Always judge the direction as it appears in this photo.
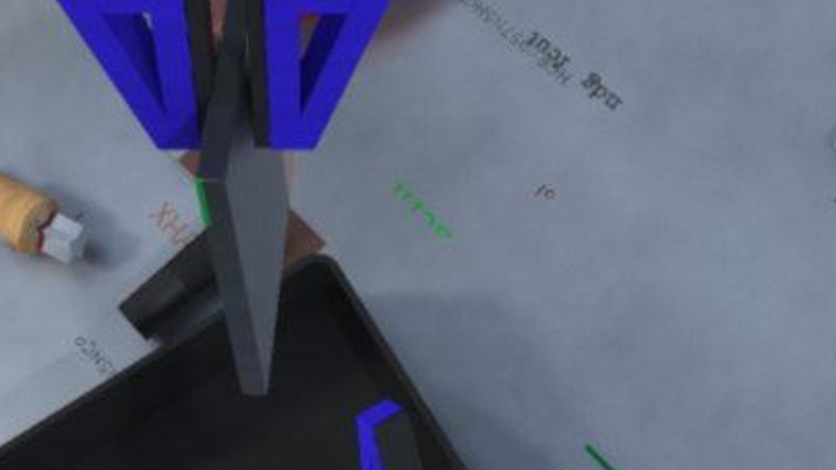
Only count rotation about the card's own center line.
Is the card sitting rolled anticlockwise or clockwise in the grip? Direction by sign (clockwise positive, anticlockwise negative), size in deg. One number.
+5
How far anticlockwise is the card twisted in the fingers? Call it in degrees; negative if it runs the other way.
-5
